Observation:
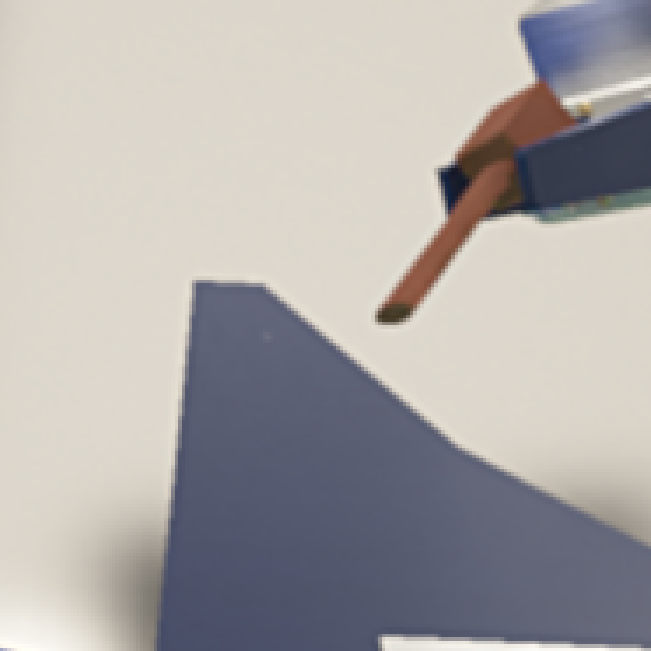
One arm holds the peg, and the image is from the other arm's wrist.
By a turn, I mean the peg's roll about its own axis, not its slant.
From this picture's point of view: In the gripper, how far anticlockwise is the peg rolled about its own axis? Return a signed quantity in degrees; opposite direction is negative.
13

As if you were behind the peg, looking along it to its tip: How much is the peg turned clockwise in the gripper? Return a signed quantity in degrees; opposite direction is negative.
13
